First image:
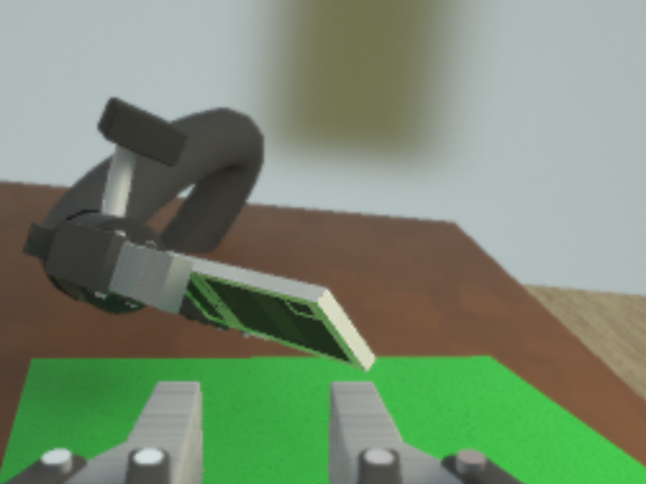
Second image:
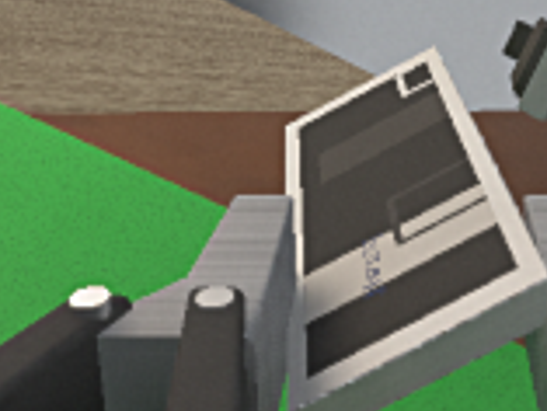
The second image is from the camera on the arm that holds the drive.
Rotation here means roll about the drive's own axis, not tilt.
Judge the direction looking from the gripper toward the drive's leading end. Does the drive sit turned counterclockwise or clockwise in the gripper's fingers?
counterclockwise
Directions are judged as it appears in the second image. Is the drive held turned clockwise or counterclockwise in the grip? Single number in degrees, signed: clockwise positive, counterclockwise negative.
-27.5
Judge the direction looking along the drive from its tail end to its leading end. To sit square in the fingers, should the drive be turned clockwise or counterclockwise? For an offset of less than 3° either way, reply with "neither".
clockwise
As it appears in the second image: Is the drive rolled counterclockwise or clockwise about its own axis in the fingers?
counterclockwise
